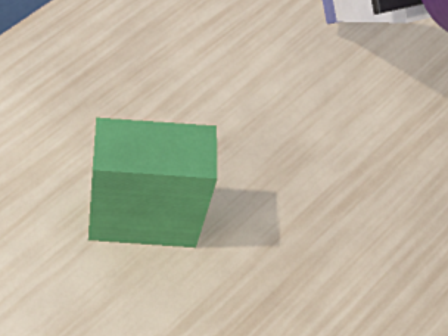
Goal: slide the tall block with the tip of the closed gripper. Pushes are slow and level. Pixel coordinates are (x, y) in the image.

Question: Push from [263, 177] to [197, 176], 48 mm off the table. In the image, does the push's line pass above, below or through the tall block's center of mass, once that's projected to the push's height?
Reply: Through it

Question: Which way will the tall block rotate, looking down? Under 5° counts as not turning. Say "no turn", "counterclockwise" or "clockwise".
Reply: no turn
